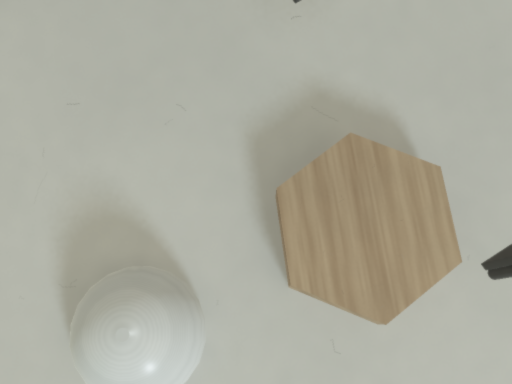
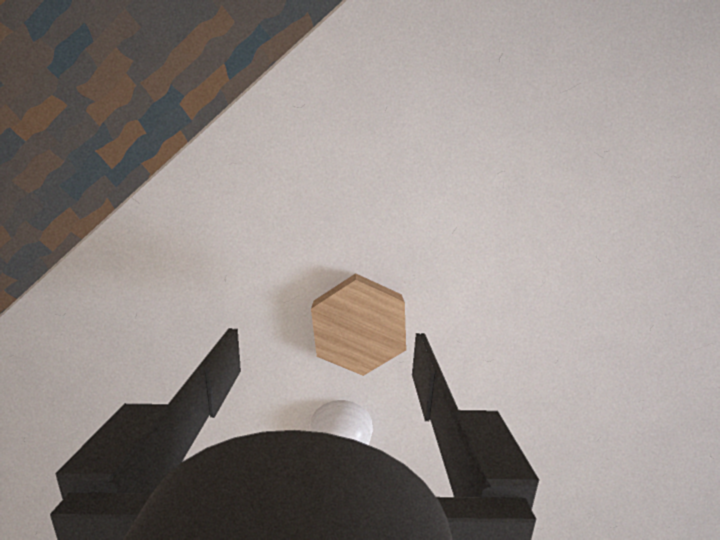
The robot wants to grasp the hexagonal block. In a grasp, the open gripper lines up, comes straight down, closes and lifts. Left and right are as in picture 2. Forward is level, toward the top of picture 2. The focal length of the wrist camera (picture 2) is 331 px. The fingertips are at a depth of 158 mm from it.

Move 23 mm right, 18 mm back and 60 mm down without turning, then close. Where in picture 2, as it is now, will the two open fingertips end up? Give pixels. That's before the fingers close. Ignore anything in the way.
(307, 327) and (431, 330)

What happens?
It's held firmly, and lifts cleanly.
